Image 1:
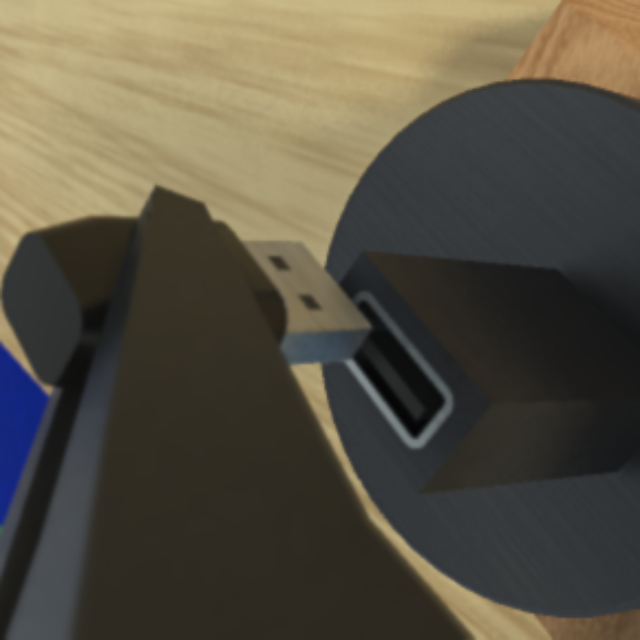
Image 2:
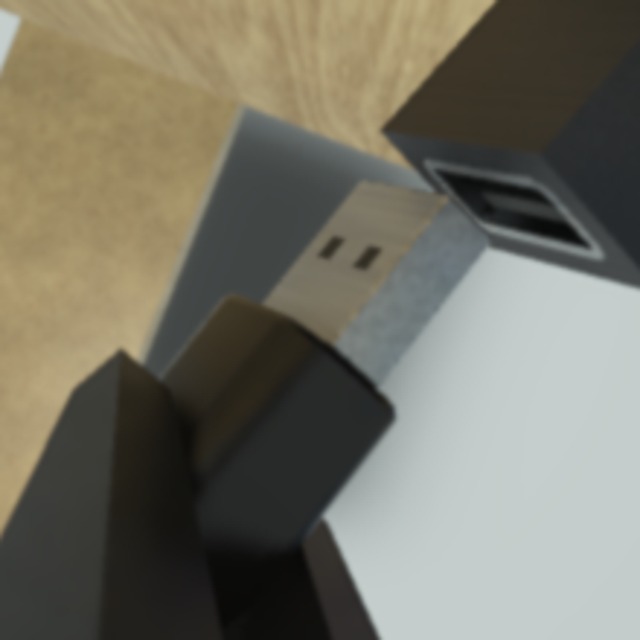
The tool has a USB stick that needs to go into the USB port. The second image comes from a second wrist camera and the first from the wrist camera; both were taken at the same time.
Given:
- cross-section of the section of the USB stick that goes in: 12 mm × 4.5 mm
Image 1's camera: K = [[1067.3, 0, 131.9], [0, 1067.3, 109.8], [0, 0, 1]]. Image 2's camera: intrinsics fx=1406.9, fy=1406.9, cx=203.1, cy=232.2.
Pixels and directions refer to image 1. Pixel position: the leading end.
(325, 299)
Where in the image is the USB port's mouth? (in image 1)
(388, 367)
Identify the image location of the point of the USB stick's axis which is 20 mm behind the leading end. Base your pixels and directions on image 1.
(162, 303)
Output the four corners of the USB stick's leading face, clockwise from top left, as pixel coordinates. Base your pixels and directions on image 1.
(302, 239), (374, 327), (350, 362), (280, 273)
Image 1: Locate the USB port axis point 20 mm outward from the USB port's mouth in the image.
(224, 367)
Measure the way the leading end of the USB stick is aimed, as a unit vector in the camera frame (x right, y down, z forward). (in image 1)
[0.80, 0.09, 0.59]
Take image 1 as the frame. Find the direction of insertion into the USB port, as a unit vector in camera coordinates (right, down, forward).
[0.80, 0.14, 0.59]
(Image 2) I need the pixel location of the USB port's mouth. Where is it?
(509, 206)
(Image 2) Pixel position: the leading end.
(425, 207)
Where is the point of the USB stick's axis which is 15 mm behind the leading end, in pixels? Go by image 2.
(283, 387)
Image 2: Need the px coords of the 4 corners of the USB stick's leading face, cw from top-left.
(360, 178), (449, 192), (496, 239), (403, 219)
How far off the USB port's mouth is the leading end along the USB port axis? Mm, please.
1.4 mm
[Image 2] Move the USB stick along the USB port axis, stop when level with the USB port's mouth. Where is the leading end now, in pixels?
(438, 191)
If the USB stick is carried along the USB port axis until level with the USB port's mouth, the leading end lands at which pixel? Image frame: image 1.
(335, 299)
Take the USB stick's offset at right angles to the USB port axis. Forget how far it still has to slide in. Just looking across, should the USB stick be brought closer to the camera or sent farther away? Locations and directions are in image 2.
closer
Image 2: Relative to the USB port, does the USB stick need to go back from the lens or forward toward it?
Forward toward the lens, 7.8 mm.
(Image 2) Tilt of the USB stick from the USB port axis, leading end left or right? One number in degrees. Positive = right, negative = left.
-3
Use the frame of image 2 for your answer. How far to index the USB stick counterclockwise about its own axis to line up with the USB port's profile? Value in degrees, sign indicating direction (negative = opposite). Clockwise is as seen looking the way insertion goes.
0
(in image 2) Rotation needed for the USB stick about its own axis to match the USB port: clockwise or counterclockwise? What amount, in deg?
0 degrees
